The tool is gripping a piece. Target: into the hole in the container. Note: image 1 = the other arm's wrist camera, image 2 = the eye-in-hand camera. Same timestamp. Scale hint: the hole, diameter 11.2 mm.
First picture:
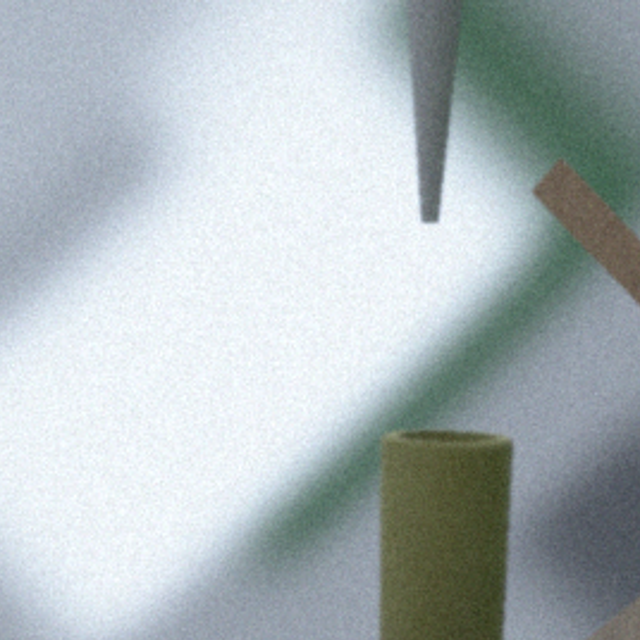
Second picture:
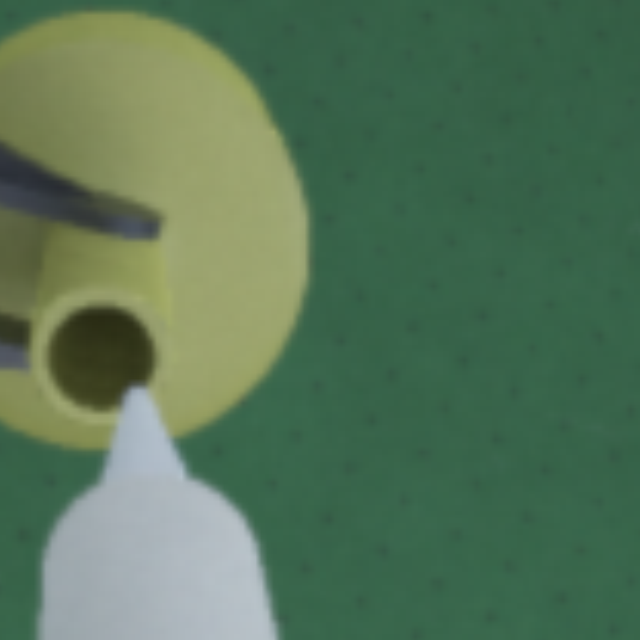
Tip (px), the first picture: (429, 222)
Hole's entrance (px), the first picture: (447, 436)
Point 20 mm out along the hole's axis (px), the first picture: (453, 245)
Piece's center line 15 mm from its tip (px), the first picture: (433, 66)
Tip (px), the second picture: (137, 398)
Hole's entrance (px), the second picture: (101, 358)
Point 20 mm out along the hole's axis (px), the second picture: (99, 409)
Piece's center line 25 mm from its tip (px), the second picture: (143, 478)
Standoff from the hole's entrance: 23 mm
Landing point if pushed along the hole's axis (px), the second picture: (135, 341)
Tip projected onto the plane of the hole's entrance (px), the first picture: (424, 432)
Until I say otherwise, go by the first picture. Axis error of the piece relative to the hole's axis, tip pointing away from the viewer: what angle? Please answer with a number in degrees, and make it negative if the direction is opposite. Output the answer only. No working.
-1
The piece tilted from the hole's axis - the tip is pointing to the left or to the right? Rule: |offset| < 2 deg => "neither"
neither
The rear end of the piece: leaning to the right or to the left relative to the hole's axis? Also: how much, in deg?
0 deg
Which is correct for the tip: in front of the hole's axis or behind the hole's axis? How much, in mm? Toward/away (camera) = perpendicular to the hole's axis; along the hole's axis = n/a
3 mm behind
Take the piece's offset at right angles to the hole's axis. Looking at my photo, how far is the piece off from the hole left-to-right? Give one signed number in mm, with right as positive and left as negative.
-3 mm
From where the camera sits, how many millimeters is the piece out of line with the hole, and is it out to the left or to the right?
3 mm, to the left
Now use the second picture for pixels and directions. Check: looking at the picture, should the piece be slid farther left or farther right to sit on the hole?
Farther left
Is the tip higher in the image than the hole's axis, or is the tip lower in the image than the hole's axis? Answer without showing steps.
Higher
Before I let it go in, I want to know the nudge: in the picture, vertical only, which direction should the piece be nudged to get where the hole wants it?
Down
